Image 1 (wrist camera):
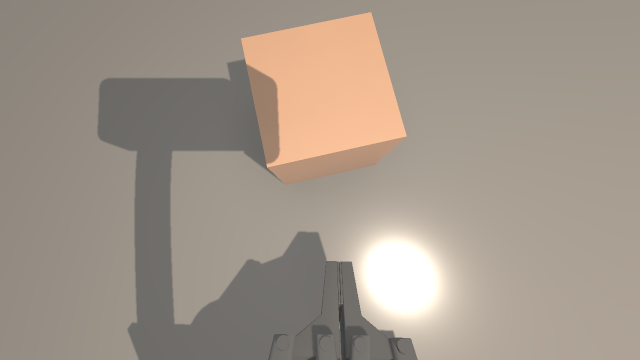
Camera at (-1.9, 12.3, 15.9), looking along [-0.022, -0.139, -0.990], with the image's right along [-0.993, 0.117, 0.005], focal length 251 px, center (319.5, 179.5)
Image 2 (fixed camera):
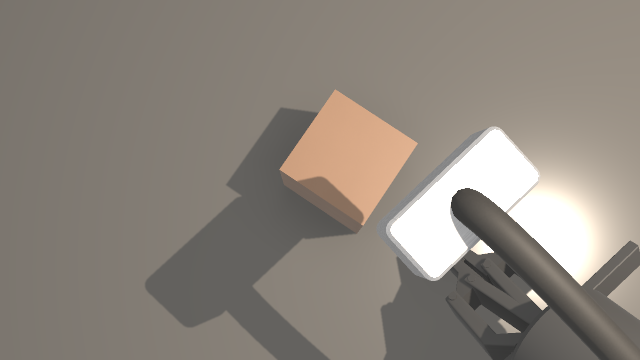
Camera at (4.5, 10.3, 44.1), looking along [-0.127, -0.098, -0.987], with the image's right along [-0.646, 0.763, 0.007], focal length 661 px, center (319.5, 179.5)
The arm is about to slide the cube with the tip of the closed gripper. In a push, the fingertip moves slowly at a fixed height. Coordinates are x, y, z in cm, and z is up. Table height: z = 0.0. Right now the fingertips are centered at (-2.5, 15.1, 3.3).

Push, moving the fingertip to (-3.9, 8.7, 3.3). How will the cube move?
It slides, and turns counterclockwise by about 10° (seen from above).

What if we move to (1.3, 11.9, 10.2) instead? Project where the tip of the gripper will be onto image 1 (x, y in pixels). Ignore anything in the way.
(178, 216)

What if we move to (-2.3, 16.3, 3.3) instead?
(337, 298)

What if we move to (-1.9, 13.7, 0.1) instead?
(322, 237)

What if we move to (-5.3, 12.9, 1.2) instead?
(379, 219)

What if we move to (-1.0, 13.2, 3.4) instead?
(303, 237)

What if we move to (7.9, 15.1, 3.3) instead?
(121, 298)

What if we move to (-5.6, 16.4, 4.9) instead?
(419, 305)
